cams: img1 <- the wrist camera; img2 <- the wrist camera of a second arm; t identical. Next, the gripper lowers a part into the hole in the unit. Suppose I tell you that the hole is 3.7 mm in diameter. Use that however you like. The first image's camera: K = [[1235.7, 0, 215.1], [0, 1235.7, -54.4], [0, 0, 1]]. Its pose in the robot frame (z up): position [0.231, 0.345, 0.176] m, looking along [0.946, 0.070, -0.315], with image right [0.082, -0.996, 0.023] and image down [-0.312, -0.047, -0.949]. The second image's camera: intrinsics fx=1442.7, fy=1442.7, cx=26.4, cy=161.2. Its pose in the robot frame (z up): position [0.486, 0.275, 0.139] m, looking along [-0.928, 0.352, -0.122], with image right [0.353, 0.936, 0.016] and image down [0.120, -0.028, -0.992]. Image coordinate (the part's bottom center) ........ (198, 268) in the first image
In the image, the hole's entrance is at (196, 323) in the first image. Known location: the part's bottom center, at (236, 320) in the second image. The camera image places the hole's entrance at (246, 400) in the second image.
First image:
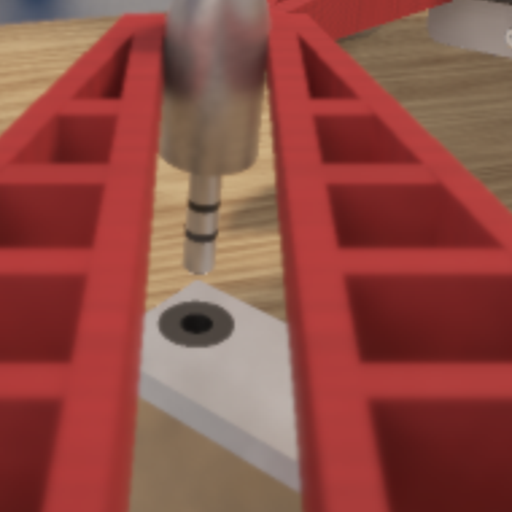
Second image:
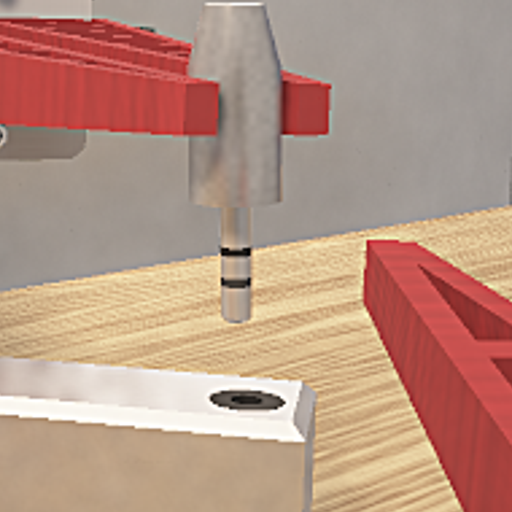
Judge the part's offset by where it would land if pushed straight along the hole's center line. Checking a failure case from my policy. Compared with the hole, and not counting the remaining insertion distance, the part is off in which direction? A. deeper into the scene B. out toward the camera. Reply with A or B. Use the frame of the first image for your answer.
B
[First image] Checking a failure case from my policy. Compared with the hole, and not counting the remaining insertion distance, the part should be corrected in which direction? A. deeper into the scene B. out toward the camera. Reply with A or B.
A
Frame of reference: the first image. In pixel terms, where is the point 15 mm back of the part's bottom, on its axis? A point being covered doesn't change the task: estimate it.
(208, 142)
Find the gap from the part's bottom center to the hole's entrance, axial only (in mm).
9
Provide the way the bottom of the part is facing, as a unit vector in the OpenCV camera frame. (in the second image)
[0.03, 0.99, 0.15]
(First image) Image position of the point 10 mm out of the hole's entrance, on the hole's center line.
(197, 245)
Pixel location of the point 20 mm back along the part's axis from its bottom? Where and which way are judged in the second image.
(235, 146)
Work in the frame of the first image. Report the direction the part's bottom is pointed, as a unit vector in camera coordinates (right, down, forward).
[-0.08, 0.95, 0.31]
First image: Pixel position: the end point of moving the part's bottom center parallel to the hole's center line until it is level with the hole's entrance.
(196, 337)
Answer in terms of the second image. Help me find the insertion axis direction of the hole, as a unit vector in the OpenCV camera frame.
[-0.02, 0.99, 0.12]
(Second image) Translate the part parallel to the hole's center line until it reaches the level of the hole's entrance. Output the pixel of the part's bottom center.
(234, 394)
